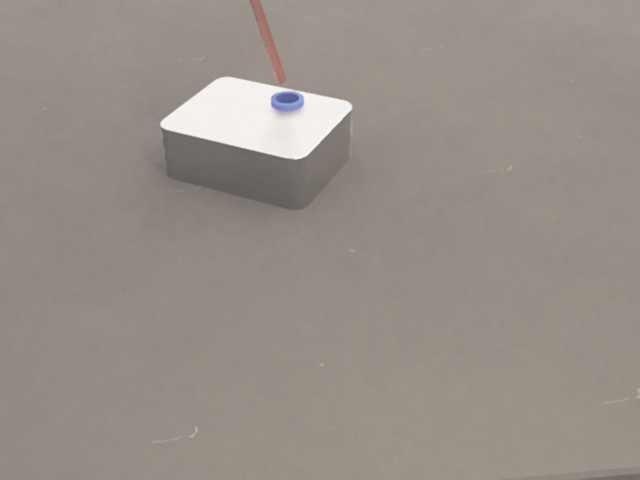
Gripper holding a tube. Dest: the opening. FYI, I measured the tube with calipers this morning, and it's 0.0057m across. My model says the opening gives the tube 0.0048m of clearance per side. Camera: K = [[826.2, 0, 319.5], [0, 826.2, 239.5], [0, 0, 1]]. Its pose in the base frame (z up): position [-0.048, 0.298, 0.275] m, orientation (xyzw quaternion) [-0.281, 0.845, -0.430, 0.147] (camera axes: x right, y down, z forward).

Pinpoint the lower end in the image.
(281, 80)
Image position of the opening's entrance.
(287, 98)
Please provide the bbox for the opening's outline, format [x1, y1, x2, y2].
[275, 92, 299, 103]
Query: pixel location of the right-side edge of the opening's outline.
(299, 97)
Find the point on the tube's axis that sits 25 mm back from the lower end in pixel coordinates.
(271, 50)
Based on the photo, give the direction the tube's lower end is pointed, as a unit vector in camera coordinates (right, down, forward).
[0.21, 0.59, 0.78]
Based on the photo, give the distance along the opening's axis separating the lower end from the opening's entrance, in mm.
9
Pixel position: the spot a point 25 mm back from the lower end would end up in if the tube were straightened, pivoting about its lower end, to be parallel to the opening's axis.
(280, 43)
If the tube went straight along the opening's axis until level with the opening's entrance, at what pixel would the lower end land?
(282, 94)
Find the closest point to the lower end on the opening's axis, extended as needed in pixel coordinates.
(286, 84)
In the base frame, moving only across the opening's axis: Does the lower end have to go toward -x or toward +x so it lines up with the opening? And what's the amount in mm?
6 mm -x
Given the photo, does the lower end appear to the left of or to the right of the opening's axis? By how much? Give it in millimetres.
3 mm left
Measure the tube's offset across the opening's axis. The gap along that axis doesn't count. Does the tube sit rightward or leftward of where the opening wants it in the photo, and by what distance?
Leftward, 3 mm
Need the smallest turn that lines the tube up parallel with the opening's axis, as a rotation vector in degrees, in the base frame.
[21, 1, 0]
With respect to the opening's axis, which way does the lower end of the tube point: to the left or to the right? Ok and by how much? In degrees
13° right
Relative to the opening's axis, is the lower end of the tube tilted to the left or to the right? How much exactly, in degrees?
13° right
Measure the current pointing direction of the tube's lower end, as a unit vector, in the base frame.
[0.01, -0.35, -0.93]
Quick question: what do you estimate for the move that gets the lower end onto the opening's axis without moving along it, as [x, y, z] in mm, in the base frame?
[-6.2, 2.5, 0.0]
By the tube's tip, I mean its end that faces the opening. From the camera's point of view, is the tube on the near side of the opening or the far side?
The far side.
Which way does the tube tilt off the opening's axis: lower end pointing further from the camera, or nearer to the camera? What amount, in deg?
17° further
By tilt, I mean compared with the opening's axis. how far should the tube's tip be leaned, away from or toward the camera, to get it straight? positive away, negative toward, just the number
-17°
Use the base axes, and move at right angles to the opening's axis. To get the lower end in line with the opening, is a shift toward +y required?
yes
